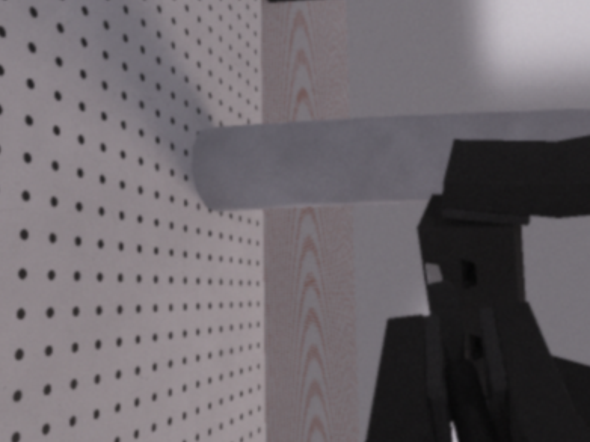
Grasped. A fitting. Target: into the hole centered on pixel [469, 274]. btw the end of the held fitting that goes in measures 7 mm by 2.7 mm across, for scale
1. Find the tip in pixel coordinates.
(433, 275)

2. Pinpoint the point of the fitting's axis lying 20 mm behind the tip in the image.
(449, 338)

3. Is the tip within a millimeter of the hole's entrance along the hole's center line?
Yes

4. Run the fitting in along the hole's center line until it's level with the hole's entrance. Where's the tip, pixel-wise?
(433, 274)

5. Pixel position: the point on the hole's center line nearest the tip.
(468, 275)

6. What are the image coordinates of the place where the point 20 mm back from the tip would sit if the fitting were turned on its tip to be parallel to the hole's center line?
(411, 337)

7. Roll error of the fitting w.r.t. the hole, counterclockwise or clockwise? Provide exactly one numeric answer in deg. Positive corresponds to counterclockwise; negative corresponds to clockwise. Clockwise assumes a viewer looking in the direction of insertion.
-0.3

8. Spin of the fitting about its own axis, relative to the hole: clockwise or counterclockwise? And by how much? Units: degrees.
0.3 degrees clockwise

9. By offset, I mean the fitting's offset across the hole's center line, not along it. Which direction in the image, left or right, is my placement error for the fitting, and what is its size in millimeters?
Left, 6.9 mm

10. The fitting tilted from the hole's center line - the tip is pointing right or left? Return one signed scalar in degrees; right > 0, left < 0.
-19.2

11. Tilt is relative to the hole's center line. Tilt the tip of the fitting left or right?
Right

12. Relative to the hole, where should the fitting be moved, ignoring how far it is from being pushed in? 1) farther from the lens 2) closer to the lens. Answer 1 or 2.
2

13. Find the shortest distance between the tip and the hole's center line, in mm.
7.4
